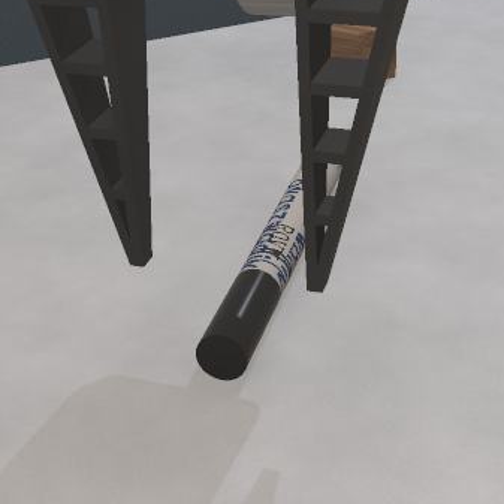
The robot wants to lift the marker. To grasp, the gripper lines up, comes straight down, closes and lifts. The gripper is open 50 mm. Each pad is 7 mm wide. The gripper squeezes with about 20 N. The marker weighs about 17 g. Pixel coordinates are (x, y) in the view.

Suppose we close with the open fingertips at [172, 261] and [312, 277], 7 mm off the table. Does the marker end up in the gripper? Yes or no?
Yes
